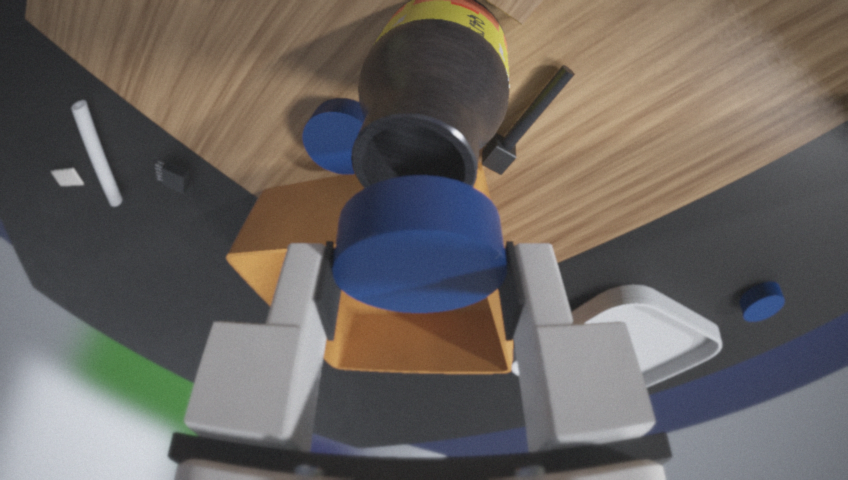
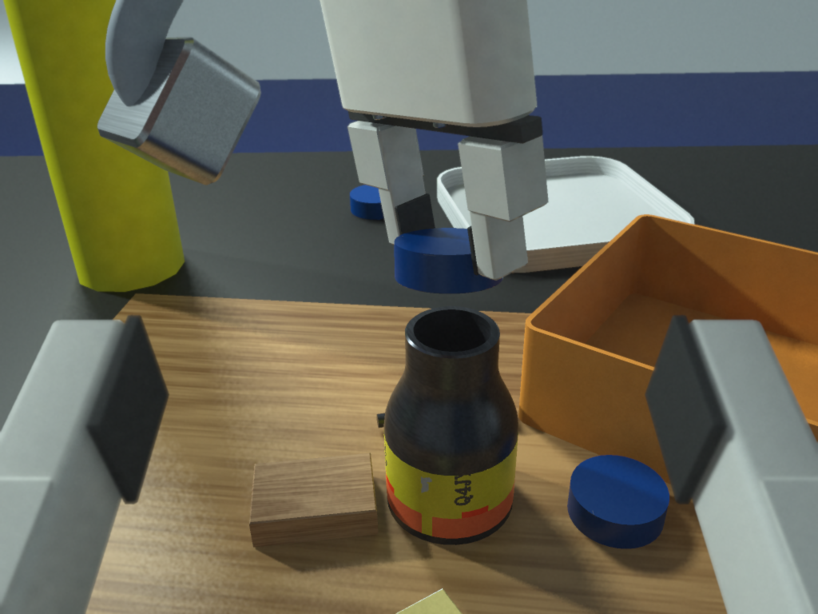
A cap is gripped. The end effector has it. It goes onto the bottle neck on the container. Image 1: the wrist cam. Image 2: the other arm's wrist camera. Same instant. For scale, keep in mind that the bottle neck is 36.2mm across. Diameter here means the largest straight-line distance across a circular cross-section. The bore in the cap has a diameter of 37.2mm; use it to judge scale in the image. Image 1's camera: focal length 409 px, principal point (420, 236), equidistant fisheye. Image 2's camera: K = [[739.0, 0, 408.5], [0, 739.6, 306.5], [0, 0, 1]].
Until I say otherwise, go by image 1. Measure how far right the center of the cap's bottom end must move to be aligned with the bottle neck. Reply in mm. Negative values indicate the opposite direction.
-5.2

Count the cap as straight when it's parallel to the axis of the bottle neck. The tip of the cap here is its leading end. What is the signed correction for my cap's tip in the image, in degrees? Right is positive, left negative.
10°

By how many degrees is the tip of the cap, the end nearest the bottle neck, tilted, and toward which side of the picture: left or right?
10° to the left

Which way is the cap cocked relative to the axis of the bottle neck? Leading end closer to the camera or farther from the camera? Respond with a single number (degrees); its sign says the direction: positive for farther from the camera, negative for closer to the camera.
-6

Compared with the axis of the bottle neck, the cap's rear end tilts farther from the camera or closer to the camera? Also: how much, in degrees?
farther, 6°
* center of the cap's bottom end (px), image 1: (419, 228)
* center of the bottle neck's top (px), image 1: (412, 169)
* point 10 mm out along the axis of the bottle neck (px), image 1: (406, 193)
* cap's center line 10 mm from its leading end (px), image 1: (419, 263)
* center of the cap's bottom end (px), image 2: (448, 277)
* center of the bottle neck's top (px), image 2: (452, 329)
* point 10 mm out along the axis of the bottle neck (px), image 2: (452, 307)
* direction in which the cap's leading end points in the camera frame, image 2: [0.01, 0.94, 0.33]
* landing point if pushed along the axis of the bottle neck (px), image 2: (448, 322)
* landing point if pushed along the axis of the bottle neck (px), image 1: (430, 177)
